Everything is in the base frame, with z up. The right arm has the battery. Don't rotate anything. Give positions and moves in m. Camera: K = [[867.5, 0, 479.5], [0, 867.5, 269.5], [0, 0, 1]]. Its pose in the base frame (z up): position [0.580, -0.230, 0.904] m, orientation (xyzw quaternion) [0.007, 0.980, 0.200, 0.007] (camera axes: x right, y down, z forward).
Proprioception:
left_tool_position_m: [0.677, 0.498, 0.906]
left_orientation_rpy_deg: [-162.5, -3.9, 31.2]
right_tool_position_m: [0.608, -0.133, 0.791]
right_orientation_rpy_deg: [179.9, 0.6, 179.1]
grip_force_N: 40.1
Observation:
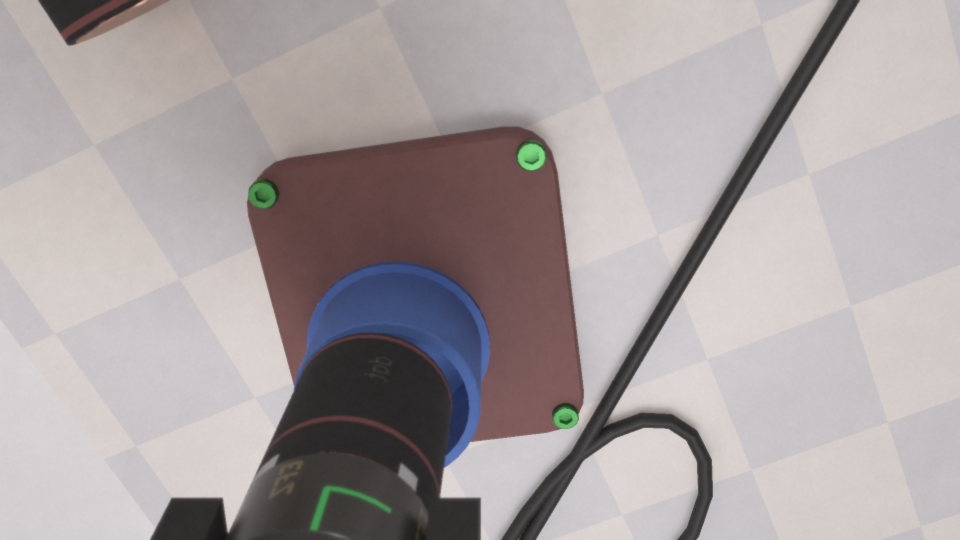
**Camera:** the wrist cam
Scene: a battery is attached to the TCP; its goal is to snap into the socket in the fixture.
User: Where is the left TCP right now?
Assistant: [0.677, 0.498, 0.906]

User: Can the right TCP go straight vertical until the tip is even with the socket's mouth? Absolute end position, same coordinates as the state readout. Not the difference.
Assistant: [0.608, -0.133, 0.789]

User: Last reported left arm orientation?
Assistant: [-162.5, -3.9, 31.2]
